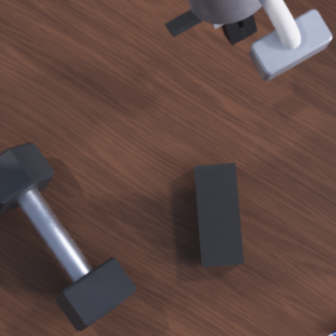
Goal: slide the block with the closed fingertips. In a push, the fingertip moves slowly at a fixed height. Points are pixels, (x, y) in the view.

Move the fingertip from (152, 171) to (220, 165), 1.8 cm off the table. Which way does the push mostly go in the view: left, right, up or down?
right

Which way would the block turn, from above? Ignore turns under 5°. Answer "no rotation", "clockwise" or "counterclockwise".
clockwise
